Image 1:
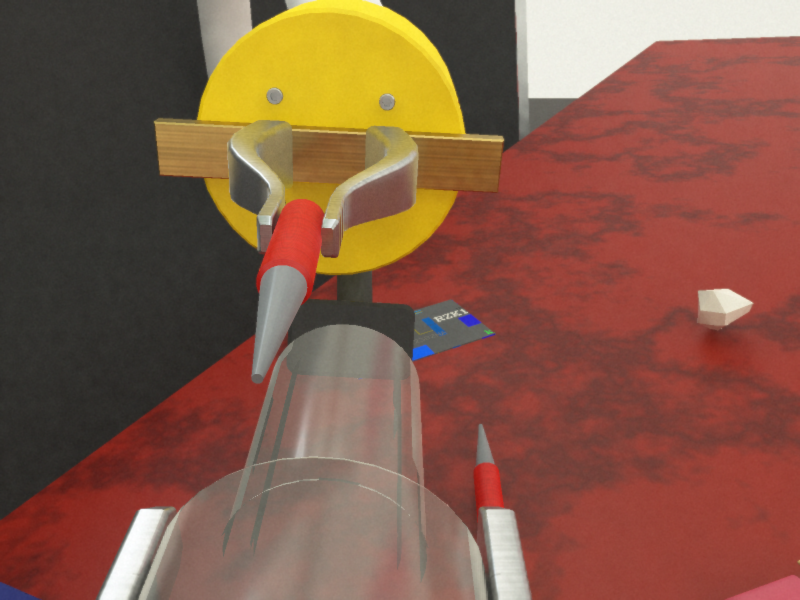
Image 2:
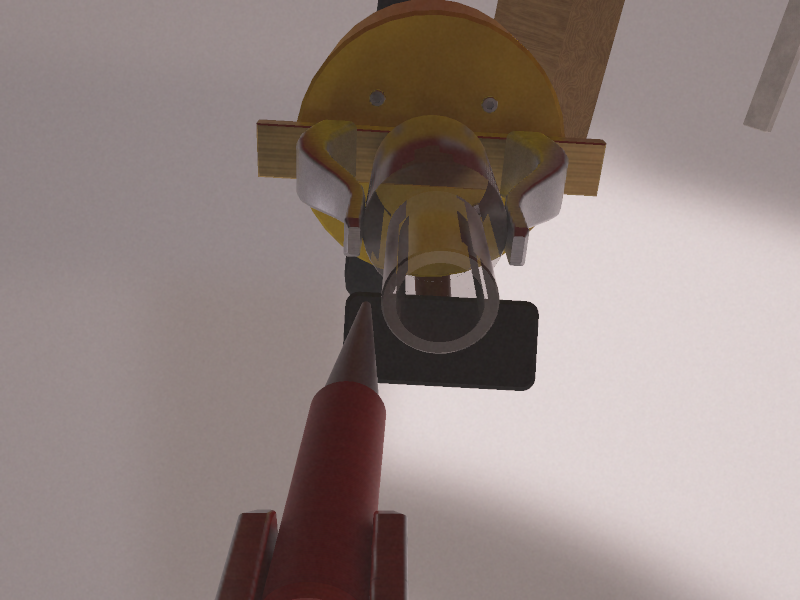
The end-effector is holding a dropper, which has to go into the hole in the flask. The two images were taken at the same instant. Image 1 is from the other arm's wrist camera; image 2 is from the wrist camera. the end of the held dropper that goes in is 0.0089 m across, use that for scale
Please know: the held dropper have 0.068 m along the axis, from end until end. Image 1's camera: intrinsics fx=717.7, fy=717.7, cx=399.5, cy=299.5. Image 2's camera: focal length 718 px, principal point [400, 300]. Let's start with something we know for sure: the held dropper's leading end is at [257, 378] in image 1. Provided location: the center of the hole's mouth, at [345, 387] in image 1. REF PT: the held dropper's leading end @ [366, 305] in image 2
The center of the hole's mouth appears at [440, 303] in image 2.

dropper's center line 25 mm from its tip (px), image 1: [279, 303]
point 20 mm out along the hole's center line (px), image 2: [444, 360]
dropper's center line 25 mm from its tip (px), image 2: [353, 382]
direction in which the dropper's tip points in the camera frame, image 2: [0.04, -0.45, 0.89]
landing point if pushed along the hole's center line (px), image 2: [366, 299]
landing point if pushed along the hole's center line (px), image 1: [254, 387]

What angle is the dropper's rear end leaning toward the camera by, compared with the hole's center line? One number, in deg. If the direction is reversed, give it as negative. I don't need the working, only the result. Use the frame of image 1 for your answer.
0.1

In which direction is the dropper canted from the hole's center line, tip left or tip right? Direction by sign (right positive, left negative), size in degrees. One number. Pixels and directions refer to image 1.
1.1

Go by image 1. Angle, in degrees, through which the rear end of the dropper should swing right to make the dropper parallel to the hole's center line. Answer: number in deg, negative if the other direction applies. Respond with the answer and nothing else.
1.1

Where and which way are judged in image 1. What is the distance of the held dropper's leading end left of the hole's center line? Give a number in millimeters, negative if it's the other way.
13.2

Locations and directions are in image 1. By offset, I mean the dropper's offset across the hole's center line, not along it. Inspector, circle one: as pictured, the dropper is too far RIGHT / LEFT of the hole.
Left
